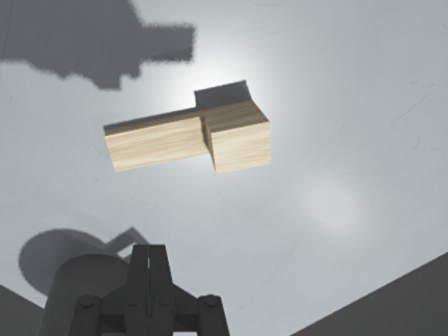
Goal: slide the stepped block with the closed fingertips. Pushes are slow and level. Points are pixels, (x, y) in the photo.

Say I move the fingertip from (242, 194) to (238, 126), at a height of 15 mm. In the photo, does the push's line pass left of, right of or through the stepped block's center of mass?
Right of it

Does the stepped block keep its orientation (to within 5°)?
No.
